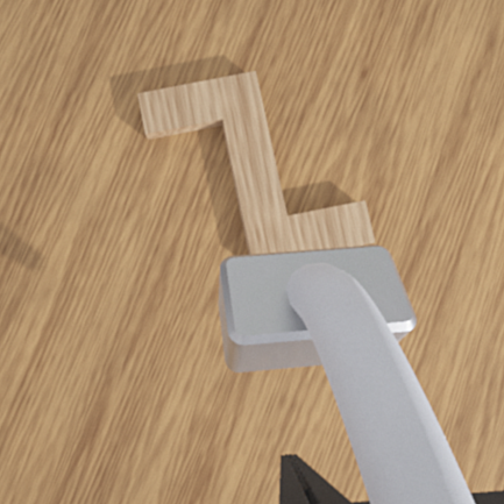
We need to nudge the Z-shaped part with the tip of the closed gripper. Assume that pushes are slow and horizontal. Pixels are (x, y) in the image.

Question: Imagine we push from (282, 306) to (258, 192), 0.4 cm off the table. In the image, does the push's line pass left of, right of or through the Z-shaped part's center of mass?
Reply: Through it

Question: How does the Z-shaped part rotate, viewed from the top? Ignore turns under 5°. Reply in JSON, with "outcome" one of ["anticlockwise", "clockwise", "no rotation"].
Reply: {"outcome": "no rotation"}
